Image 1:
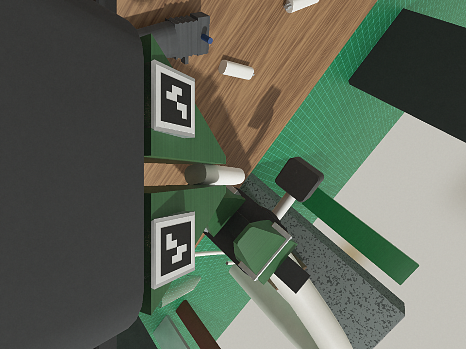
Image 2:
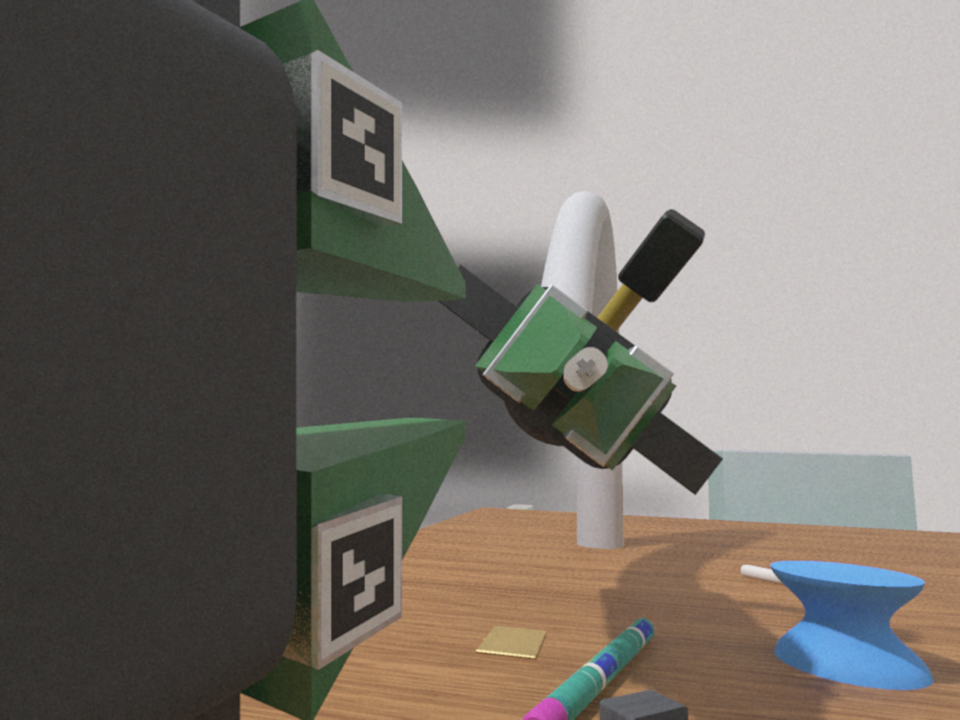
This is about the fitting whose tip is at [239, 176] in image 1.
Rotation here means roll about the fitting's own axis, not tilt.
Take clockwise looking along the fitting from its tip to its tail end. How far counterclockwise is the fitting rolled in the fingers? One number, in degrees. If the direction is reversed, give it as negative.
-12
